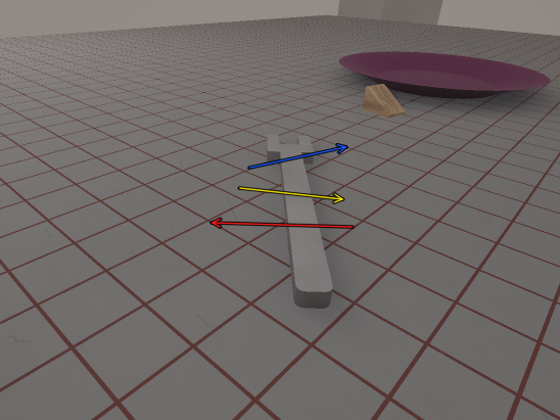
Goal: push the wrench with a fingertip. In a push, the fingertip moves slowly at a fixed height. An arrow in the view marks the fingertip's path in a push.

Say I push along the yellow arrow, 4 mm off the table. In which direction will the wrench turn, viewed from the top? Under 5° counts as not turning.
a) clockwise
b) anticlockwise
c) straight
b
